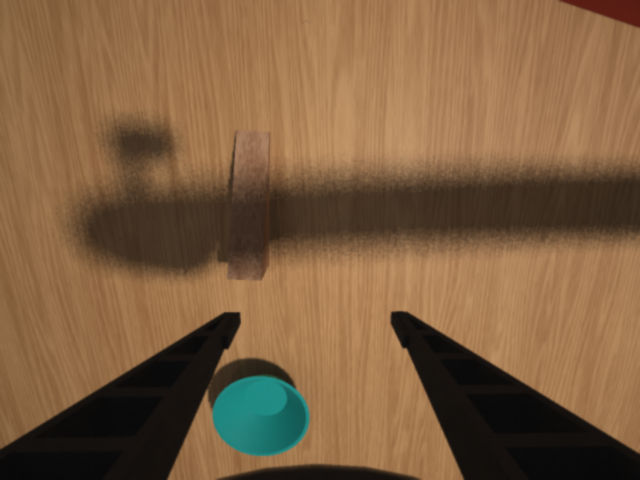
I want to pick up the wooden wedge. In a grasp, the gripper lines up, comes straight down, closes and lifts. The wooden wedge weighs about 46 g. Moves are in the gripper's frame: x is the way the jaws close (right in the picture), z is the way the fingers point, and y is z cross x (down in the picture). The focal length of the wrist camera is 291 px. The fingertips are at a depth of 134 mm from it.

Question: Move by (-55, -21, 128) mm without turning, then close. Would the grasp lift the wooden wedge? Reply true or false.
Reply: true

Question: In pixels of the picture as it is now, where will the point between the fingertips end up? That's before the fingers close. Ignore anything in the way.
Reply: (252, 222)

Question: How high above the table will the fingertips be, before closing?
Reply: 16 mm

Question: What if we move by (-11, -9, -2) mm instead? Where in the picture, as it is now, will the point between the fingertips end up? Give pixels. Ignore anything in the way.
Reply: (291, 300)

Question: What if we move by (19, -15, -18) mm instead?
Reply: (363, 304)

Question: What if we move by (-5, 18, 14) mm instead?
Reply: (305, 335)

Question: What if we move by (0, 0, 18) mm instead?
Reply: (315, 300)
